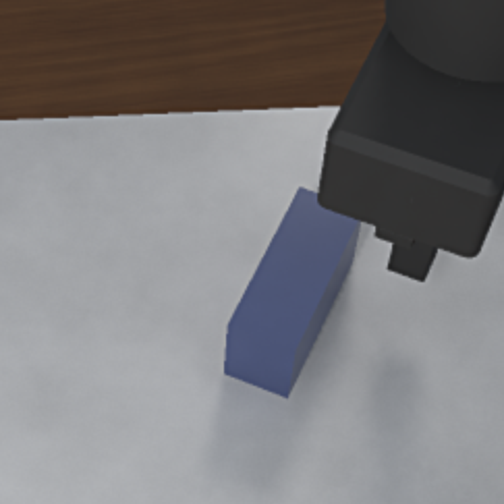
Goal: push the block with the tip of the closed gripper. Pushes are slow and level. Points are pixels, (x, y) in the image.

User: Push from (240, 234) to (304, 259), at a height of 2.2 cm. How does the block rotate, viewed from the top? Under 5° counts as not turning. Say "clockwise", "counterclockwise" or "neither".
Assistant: clockwise
